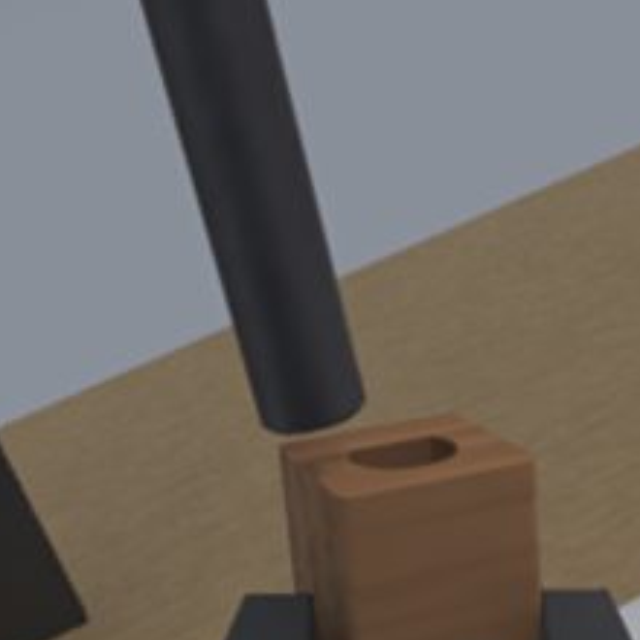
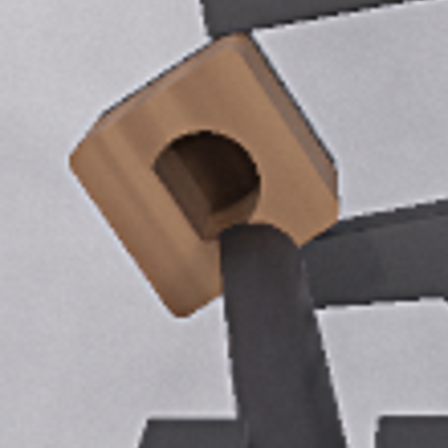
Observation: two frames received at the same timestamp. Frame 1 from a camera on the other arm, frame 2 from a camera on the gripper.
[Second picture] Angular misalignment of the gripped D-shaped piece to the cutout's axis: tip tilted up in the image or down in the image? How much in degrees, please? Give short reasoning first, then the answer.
Tip at (250, 269)
30 mm back along its center line: (273, 414)
If it were straight, that would be at (237, 362)
The difference has a component of 53.5 px down in the image
At about 13.16 px/mm, that's 53.5 / 13.16 = 4.1 mm
Its tail end leans asin(4.1 / 30) = 8° that way, so its tip points up in the image
Answer: up, 8°
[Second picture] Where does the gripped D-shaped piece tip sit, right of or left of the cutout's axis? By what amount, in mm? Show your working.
Tip at (250, 269), cutout at (204, 186)
Gap along the axis ≈ 4.6 mm
Pushed straight in, it lands at (252, 258)
Its miss has a component of 47.5 px right
Scale that way ≈ 11.06 px/mm
Offset = 47.5 / 11.06 = 4.3 mm
Answer: right, 4.3 mm
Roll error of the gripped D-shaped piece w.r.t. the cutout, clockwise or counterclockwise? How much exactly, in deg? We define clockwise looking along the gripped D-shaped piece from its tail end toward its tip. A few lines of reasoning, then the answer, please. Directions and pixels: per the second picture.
Across its tip, its midline runs from (215, 272) to (286, 266)
Matched to the cutout, that would run from (221, 288) to (280, 250)
So it's rolled about 29° clockwise
Answer: clockwise, 29°
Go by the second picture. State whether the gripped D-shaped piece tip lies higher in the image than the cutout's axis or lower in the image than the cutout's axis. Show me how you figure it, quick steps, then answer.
Tip at (250, 269), cutout at (204, 186)
Gap along the axis ≈ 4.6 mm
Pushed straight in, it lands at (252, 258)
Its miss has a component of 71.1 px down in the image
Scale that way ≈ 10.86 px/mm
Offset = 71.1 / 10.86 = 6.5 mm
Answer: lower
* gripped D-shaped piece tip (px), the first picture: (315, 416)
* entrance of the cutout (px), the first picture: (402, 451)
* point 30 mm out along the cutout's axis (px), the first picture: (375, 102)
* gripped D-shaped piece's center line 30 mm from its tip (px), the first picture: (219, 59)
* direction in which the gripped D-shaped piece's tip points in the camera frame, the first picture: [0.22, 0.89, 0.40]
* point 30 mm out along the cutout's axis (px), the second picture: (181, 260)
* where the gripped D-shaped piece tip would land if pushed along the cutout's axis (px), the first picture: (320, 467)
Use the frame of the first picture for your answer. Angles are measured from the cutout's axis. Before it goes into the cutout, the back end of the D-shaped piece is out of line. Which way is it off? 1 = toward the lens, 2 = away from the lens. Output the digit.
1
